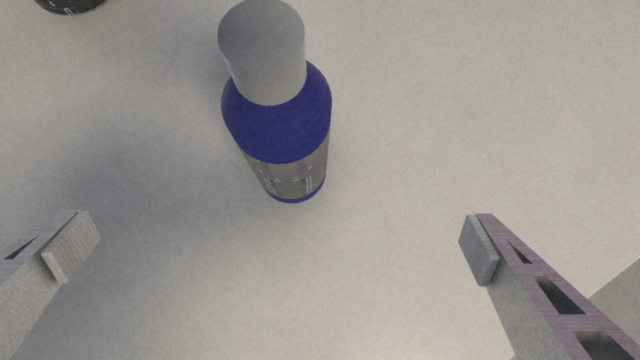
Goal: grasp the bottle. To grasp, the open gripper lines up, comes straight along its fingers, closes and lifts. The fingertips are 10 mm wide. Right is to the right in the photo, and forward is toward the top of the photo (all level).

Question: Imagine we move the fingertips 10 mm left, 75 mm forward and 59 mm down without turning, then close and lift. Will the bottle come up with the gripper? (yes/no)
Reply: yes

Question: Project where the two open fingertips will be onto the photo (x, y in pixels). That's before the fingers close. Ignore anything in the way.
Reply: (177, 88) and (374, 90)

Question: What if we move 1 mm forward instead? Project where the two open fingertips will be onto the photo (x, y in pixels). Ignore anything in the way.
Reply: (96, 220) and (461, 223)

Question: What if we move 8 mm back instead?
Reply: (89, 256) and (465, 260)

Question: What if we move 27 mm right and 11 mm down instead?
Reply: (211, 230) and (538, 232)
